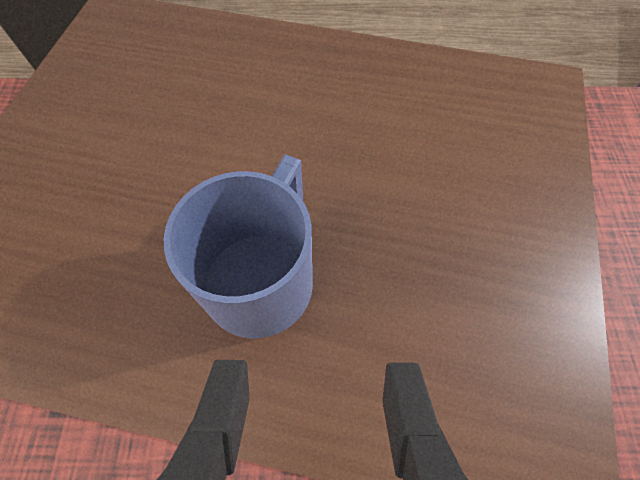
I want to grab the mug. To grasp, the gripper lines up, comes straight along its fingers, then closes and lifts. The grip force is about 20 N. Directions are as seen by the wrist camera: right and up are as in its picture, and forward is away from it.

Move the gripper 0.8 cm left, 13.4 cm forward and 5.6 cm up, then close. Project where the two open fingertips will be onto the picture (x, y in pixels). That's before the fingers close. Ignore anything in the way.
[274, 211] and [334, 212]

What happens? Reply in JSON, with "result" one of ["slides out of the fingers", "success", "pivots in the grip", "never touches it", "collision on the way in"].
{"result": "success"}

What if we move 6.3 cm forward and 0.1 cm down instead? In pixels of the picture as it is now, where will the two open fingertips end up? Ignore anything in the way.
[275, 330] and [360, 331]

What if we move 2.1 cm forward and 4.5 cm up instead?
[260, 220] and [373, 222]

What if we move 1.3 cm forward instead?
[256, 366] and [377, 368]

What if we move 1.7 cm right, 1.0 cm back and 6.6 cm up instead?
[311, 128] and [461, 130]

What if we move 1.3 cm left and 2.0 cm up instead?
[202, 307] and [337, 309]

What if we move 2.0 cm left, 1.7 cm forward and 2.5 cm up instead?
[194, 281] and [311, 283]

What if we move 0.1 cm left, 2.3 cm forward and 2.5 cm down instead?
[257, 432] and [369, 433]
